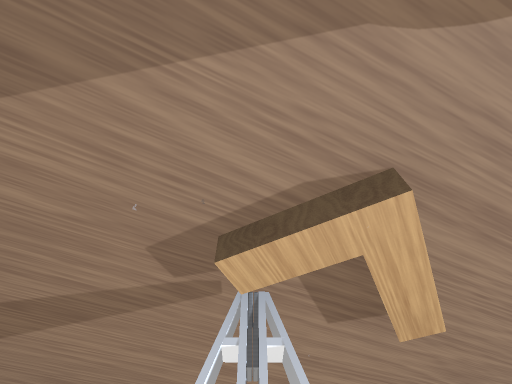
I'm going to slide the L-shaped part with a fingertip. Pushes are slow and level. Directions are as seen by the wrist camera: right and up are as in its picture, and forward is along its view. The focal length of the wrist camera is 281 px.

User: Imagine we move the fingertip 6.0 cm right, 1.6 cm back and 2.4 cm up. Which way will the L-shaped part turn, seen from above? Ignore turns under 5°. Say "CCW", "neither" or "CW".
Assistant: neither

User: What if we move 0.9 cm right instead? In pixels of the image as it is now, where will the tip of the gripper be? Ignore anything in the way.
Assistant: (273, 298)
